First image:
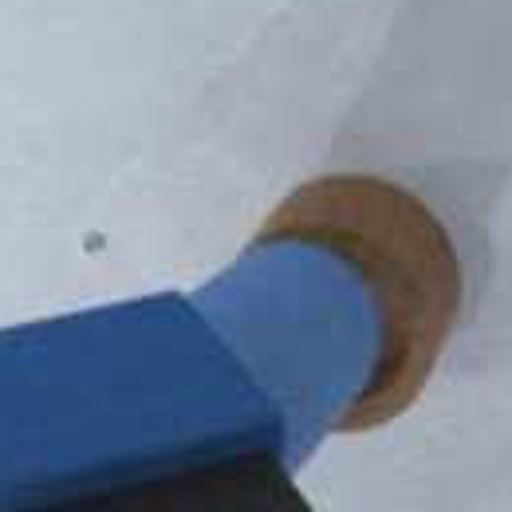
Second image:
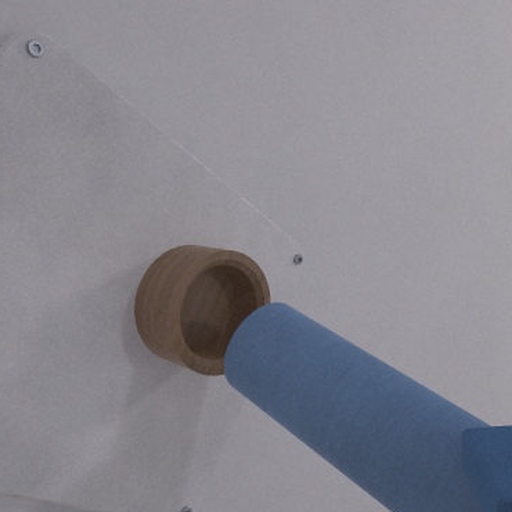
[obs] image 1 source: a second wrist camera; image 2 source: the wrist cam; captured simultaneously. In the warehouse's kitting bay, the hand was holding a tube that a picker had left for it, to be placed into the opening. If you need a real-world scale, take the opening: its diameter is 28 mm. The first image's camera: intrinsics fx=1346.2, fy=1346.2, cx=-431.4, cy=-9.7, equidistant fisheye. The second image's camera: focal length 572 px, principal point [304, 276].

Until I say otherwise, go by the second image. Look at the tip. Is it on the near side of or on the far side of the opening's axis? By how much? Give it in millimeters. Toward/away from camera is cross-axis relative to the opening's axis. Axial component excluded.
far side, 5 mm

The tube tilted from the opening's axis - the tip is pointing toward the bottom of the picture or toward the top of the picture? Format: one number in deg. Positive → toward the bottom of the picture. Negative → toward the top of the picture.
-13.7

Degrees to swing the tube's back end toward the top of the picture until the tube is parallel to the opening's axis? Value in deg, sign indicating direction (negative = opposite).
+13.7

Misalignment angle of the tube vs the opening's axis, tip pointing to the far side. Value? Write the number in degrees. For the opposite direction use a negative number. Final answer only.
-6.8

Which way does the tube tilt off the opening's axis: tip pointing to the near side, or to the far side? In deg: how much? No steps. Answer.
near side, 6.8°
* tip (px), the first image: [289, 334]
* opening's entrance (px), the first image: [323, 333]
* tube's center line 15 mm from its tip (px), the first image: [259, 364]
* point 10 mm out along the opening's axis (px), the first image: [302, 367]
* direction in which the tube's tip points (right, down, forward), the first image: [0.72, -0.04, 0.69]
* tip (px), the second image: [262, 346]
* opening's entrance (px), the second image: [224, 313]
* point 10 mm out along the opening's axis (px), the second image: [247, 319]
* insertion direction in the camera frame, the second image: [-0.72, -0.13, 0.68]
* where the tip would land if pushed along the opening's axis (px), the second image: [230, 336]
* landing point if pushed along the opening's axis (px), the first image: [319, 288]

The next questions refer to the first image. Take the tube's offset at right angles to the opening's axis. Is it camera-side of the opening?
Yes.

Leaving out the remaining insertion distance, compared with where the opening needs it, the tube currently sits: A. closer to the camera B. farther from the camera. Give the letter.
A
